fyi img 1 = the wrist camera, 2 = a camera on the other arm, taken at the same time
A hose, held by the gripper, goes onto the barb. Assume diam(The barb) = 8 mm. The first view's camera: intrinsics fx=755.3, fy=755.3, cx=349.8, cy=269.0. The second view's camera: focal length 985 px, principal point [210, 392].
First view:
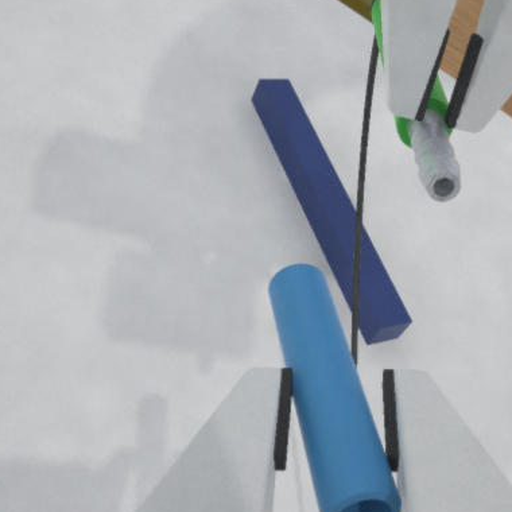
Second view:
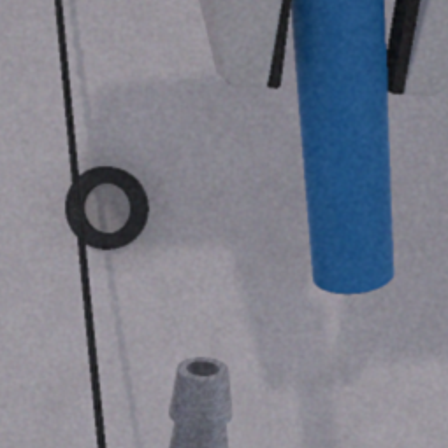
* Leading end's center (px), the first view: [297, 286]
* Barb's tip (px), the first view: [443, 187]
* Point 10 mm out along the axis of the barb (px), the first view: [452, 215]
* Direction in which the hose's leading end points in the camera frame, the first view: [-0.22, -0.58, 0.78]
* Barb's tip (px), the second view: [202, 368]
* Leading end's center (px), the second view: [353, 277]
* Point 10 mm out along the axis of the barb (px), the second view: [206, 291]
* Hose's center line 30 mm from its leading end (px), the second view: [340, 66]
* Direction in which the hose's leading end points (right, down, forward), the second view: [0.13, 0.86, 0.50]
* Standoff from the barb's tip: 2.0 mm
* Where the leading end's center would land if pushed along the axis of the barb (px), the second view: [351, 290]
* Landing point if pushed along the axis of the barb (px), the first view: [297, 280]
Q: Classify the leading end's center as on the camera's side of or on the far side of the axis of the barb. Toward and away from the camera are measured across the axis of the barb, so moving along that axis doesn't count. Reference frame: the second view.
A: Far side
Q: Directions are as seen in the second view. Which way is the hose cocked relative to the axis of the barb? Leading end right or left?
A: Right
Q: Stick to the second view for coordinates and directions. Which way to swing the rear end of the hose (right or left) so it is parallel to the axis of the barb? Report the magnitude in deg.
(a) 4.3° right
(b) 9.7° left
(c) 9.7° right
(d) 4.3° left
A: c
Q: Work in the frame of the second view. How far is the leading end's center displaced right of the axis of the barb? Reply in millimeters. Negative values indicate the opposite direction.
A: 18.6
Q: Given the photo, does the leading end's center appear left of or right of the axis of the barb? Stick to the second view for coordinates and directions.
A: Right
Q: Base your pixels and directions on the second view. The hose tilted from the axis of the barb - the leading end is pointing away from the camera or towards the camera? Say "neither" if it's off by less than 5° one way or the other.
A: neither
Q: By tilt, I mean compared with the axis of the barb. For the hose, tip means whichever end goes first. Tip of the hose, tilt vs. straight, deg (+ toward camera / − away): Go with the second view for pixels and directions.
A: -3.3°
